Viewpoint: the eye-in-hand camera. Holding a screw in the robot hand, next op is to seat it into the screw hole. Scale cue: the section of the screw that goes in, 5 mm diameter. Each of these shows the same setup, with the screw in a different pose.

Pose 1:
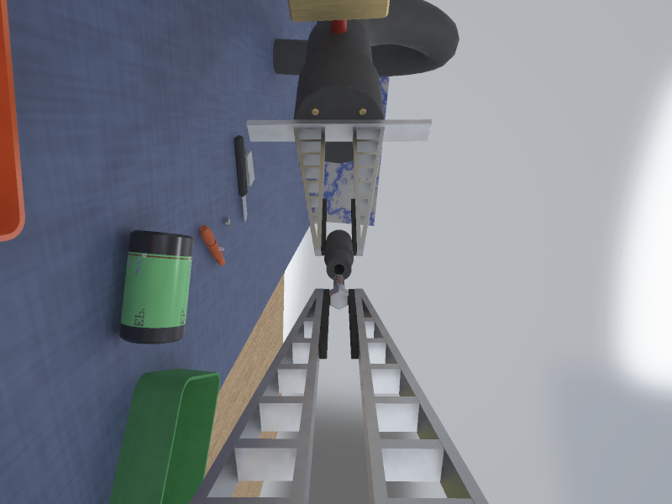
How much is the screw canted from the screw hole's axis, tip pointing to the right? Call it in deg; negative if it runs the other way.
0
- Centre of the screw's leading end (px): (338, 279)
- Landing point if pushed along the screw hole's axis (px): (338, 269)
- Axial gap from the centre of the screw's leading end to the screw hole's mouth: 12 mm

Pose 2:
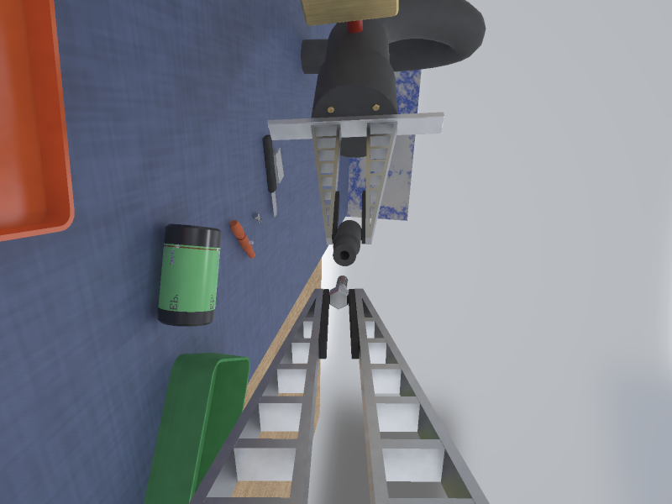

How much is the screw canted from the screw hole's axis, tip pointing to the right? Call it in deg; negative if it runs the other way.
0
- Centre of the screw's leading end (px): (342, 280)
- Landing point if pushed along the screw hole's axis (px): (347, 257)
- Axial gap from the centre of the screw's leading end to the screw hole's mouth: 28 mm

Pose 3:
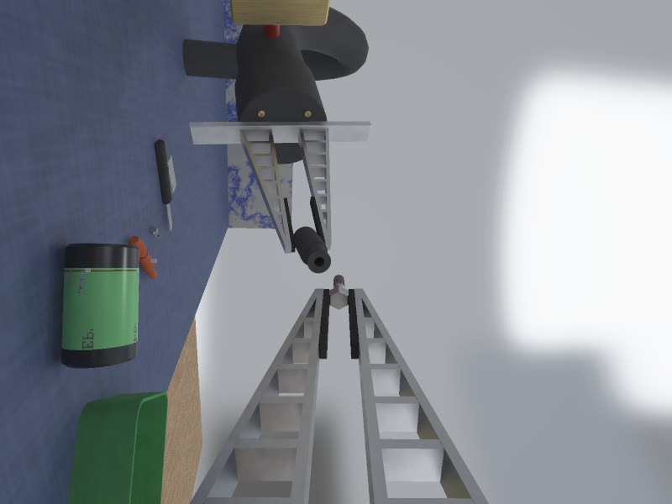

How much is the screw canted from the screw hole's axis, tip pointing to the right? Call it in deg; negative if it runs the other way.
15
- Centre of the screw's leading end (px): (338, 279)
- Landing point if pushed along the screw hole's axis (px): (327, 261)
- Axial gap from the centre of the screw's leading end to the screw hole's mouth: 24 mm

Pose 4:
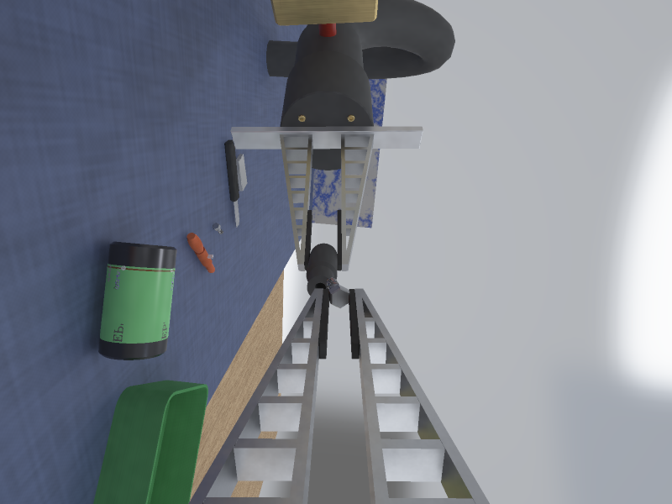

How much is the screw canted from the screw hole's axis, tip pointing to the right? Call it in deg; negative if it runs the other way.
-10
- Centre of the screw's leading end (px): (331, 282)
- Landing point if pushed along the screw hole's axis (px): (331, 282)
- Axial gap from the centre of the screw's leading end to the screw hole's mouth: 1 mm

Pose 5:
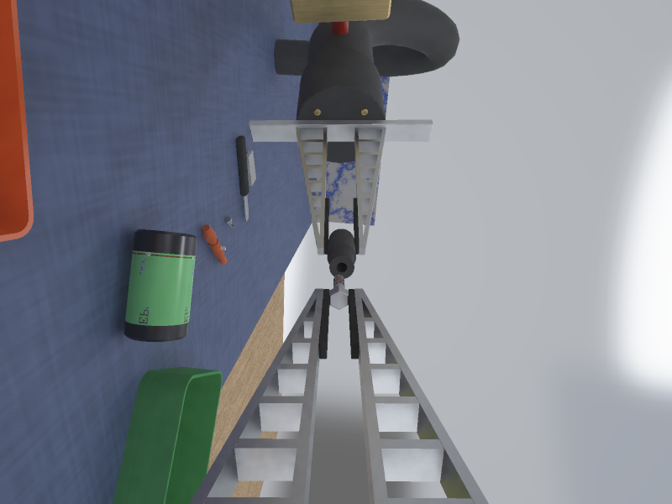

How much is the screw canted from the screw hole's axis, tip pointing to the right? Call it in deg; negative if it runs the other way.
0
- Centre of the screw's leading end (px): (338, 279)
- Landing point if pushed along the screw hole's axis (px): (338, 267)
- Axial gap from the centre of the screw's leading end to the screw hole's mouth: 15 mm

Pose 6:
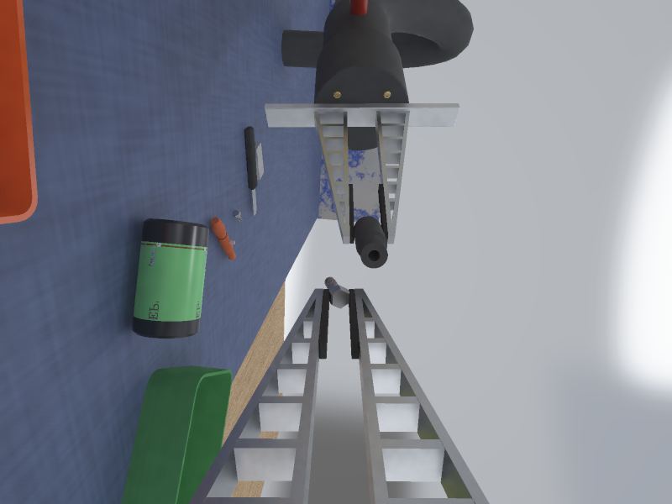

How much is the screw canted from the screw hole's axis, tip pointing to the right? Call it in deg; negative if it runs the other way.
-14
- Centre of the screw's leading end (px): (329, 281)
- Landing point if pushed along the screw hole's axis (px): (329, 279)
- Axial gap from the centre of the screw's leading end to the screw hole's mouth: 3 mm
